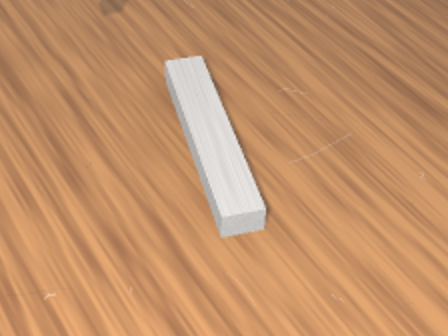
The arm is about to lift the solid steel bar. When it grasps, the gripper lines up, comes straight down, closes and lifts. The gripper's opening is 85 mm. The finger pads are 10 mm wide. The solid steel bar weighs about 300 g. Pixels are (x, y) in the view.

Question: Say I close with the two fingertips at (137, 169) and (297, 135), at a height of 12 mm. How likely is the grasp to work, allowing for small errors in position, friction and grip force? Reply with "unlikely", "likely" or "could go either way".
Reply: could go either way
